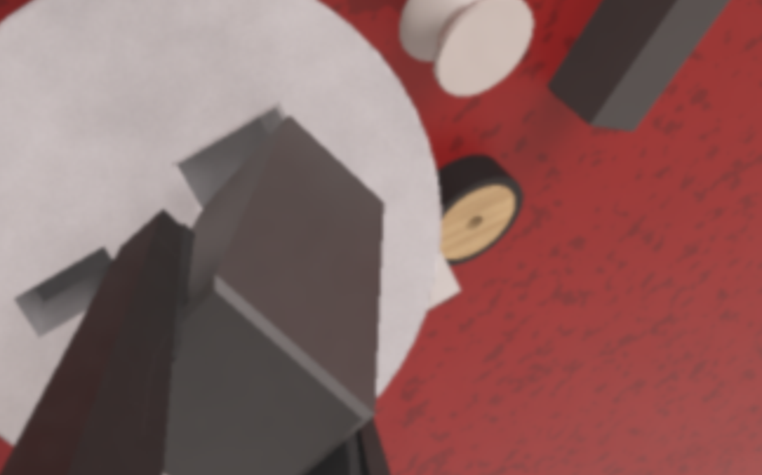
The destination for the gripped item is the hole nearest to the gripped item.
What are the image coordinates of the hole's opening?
(254, 185)
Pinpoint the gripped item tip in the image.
(293, 202)
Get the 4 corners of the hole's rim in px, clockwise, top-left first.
(176, 164), (276, 106), (328, 205), (232, 262)
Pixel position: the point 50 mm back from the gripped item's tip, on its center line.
(263, 295)
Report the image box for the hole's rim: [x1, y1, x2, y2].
[176, 106, 328, 262]
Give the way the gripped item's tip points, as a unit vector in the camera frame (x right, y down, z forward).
[0.15, -0.40, 0.91]
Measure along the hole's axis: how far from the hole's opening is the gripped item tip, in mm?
Can't tell exactly when looking along the axis: about 16 to 40 mm. A side view would settle it.
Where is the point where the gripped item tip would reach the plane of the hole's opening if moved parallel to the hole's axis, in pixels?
(268, 185)
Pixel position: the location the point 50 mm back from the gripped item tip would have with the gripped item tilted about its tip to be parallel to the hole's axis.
(360, 245)
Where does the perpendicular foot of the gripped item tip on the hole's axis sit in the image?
(278, 202)
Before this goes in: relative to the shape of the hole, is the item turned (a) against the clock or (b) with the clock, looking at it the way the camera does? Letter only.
a
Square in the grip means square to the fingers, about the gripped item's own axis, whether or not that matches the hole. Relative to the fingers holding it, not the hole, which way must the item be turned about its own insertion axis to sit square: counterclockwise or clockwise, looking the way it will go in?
Clockwise
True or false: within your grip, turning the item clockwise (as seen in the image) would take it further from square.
False
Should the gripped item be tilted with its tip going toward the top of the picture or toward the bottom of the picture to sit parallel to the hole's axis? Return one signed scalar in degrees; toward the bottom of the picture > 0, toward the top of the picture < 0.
+10
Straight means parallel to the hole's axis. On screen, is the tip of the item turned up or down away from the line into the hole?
up
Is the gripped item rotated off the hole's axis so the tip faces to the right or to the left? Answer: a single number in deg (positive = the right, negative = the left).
+18
